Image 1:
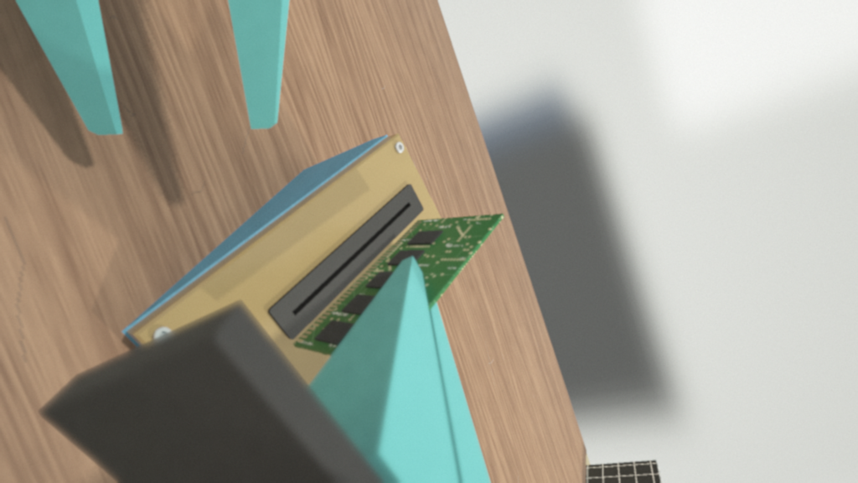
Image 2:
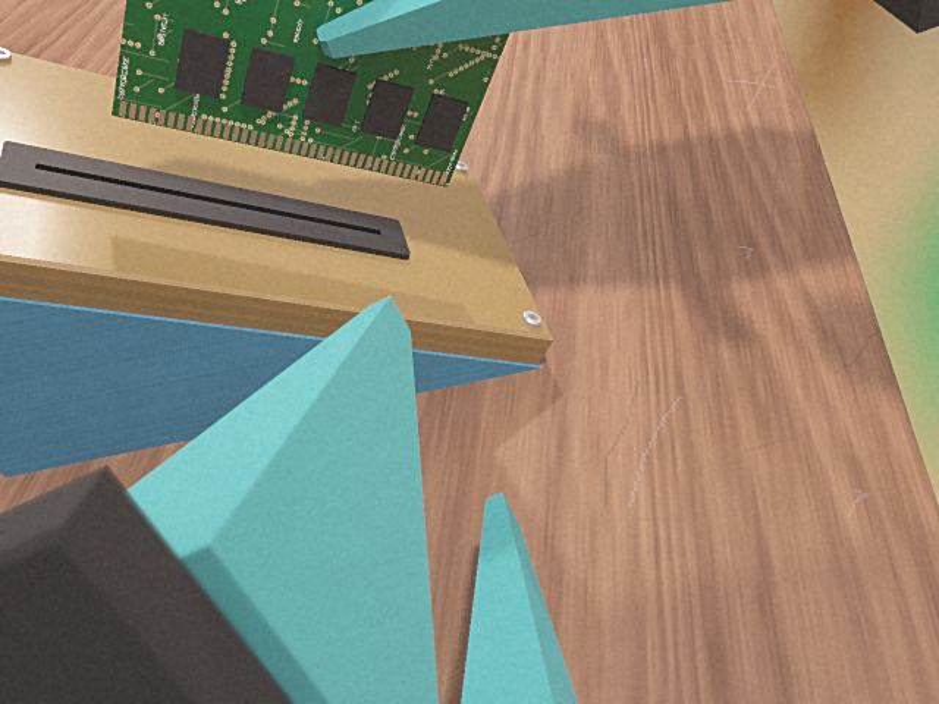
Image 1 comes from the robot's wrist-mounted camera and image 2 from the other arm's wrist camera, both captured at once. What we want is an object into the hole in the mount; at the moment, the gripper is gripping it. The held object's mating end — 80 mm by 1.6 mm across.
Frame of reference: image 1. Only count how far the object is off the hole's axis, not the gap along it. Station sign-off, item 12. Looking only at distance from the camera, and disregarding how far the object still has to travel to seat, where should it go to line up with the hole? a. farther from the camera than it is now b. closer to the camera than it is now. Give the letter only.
a

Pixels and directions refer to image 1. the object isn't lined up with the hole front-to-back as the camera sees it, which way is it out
forward, toward the camera

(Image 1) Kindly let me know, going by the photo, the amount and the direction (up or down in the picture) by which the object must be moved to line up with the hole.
Up, 9.8 mm

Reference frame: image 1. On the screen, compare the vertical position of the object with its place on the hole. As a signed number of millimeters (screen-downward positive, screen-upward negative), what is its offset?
+9.8 mm

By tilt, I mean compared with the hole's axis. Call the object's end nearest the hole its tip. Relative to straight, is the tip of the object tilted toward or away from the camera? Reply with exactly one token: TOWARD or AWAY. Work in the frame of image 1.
TOWARD

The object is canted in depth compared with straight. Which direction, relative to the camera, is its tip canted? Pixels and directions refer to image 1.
Toward the camera

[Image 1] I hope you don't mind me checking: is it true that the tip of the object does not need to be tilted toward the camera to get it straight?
Yes
